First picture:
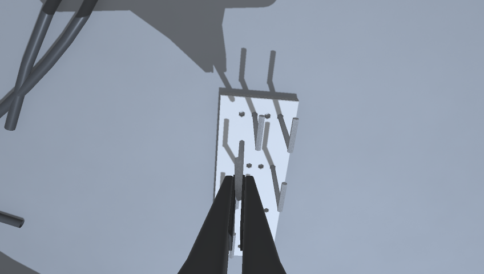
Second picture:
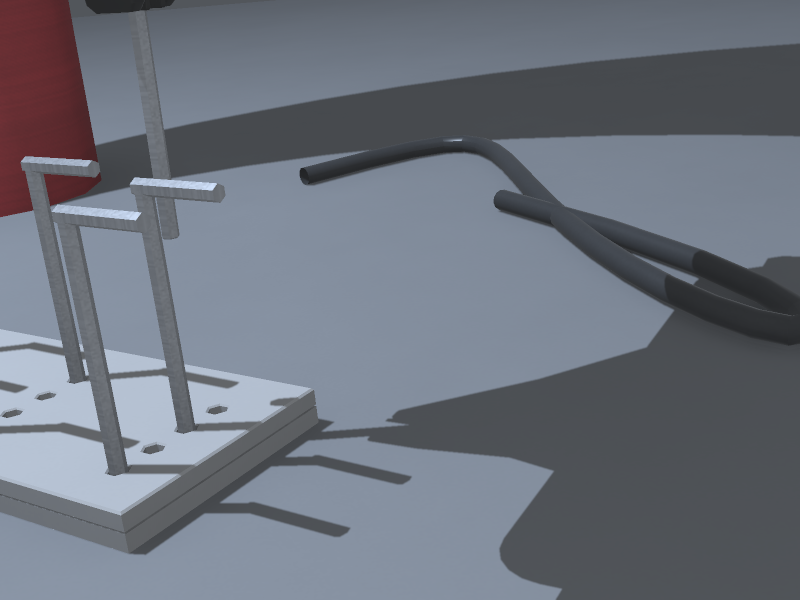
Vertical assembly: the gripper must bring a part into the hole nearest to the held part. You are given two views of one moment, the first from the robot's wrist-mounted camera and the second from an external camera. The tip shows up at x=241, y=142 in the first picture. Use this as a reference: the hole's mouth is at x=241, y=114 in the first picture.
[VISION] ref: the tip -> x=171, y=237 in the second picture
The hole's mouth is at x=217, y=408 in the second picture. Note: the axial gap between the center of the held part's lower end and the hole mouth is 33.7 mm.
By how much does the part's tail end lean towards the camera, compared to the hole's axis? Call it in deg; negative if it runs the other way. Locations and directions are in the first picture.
0
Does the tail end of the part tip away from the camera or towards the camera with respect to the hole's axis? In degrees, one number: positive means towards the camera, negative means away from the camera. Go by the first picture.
0
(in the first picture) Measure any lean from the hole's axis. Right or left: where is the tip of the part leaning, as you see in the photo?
right
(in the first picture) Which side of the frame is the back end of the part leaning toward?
Left
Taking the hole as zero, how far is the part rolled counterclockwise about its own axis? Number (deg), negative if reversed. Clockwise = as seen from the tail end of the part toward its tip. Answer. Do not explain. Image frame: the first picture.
+5
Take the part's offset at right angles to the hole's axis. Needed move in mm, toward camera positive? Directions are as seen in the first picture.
4.0 mm
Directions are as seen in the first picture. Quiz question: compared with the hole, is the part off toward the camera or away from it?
Away from it
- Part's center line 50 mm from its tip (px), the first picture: x=238, y=196
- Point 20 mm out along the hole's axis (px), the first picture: x=241, y=126
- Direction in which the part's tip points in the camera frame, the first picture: [0.03, -0.43, 0.90]
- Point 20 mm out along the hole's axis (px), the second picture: x=200, y=310
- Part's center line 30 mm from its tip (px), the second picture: x=145, y=70
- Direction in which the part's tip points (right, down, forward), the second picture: [0.08, 0.95, 0.31]
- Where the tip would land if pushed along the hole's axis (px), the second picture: x=200, y=406
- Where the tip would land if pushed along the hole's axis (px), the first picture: x=241, y=119
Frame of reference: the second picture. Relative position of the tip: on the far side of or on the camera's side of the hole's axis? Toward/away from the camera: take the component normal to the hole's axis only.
Far side
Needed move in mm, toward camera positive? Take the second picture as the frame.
2.6 mm
